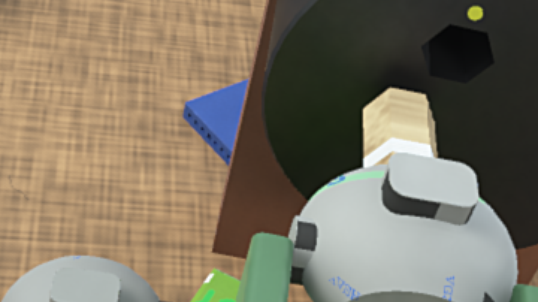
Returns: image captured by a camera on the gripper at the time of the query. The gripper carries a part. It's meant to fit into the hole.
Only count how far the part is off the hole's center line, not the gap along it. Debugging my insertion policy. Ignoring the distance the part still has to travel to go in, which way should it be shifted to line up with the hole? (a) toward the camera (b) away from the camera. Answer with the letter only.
a
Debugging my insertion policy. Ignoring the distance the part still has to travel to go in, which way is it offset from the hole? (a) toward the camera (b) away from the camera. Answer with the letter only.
b
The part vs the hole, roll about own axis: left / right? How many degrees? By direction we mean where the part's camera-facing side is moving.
0 degrees
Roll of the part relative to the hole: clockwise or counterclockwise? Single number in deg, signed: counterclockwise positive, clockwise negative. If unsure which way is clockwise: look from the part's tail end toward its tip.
0
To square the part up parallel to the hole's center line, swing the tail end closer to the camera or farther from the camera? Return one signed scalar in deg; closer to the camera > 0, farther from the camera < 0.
0
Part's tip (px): [398, 113]
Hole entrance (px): [458, 54]
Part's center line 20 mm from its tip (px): [403, 210]
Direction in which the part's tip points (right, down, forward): [0.02, -0.70, 0.72]
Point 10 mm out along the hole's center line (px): [460, 99]
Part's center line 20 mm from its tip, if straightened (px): [397, 211]
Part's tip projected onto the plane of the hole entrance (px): [399, 97]
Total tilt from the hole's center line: 2 degrees
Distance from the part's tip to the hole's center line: 1.17 cm
